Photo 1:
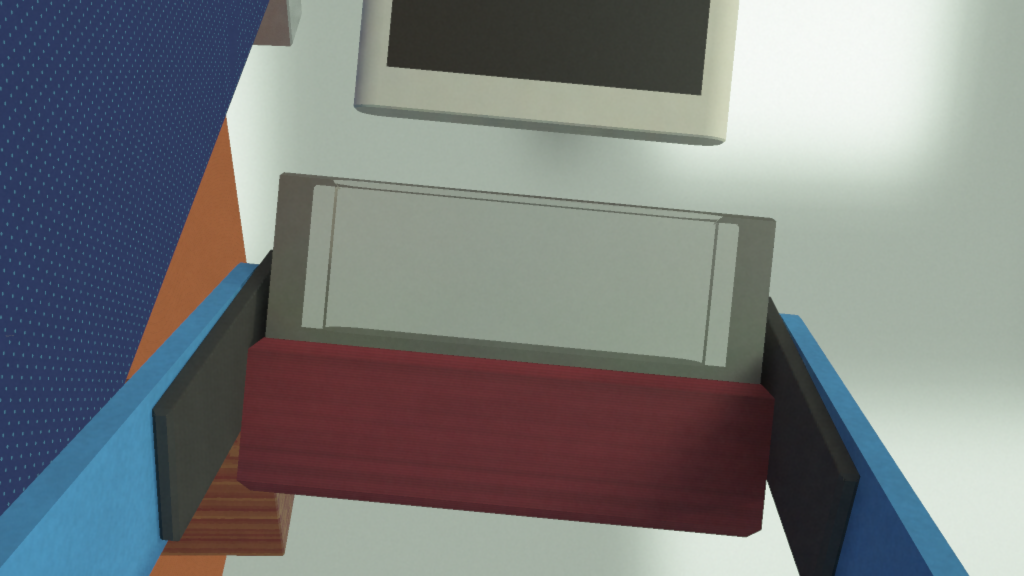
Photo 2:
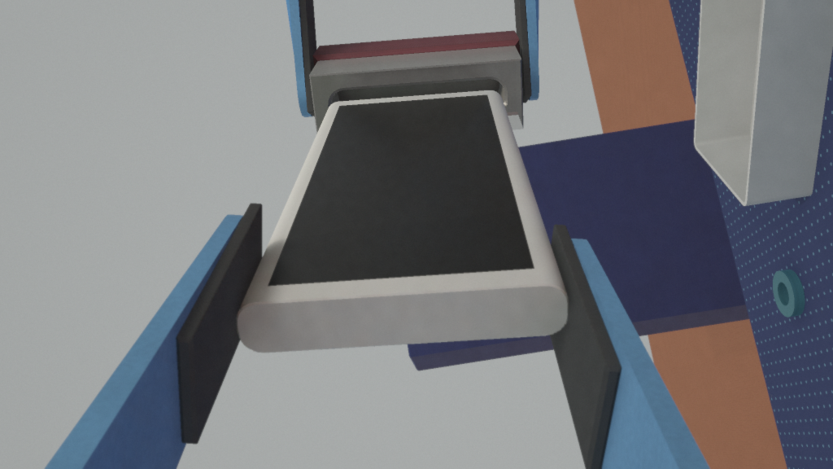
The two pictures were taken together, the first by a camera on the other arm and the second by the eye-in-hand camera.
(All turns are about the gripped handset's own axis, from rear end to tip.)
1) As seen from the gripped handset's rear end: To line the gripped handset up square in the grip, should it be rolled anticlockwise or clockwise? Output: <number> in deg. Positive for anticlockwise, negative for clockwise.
-8.6
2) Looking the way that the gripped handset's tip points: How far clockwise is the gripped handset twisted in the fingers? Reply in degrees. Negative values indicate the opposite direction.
-8.6
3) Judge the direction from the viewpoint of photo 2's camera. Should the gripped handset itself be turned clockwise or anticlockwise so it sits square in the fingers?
Clockwise
